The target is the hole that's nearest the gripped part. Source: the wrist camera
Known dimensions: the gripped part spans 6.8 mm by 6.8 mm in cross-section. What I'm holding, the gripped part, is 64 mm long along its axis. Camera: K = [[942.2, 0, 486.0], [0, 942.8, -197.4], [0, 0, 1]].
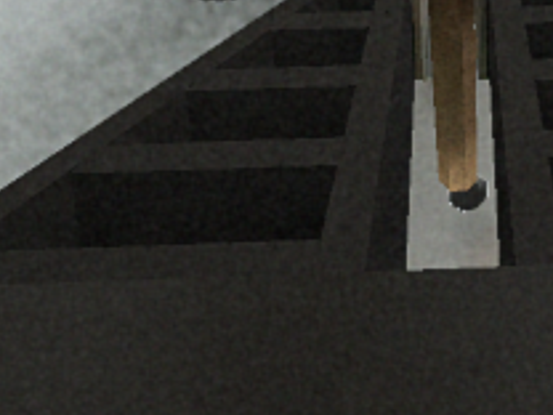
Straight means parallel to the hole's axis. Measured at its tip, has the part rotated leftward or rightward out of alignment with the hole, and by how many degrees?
Leftward, 9°
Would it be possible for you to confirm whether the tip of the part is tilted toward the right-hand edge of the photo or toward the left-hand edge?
It is tilted toward the left-hand edge.
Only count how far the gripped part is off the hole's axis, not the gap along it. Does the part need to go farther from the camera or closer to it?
Farther from the camera, by 2.5 mm.
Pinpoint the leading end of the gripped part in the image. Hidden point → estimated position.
[457, 173]
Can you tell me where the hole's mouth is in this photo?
[467, 191]
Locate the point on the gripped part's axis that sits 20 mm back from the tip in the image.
[455, 103]
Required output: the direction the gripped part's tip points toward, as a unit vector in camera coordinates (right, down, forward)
[0.00, 0.80, 0.60]
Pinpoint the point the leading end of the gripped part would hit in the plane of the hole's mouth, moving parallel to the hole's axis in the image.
[467, 204]
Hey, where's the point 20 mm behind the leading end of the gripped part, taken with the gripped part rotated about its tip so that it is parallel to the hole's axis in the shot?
[435, 104]
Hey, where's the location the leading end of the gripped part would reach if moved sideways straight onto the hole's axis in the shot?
[457, 160]
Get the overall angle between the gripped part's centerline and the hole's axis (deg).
9 deg
